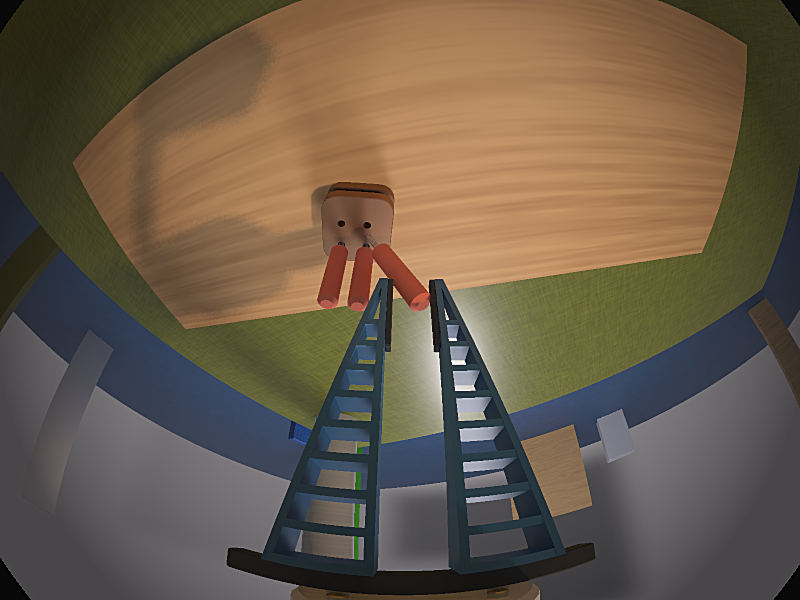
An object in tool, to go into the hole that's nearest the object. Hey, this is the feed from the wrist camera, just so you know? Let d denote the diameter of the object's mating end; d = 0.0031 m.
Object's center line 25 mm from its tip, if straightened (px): [361, 261]
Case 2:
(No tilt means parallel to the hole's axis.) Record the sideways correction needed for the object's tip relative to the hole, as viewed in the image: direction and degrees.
Right, 27°
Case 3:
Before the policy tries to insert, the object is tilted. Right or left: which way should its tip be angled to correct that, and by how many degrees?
Right, 27 degrees
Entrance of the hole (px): [367, 225]
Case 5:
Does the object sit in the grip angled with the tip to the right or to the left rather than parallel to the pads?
Left
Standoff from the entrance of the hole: 4.5 mm
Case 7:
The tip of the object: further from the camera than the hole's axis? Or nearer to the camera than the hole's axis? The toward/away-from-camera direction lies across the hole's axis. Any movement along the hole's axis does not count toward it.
Further
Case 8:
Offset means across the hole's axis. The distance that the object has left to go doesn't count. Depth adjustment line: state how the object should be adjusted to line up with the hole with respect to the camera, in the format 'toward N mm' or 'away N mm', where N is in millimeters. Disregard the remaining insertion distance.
toward 2.3 mm
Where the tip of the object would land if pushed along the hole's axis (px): [366, 228]
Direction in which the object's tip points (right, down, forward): [-0.47, -0.63, 0.62]
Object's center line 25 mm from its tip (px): [385, 258]
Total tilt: 28°
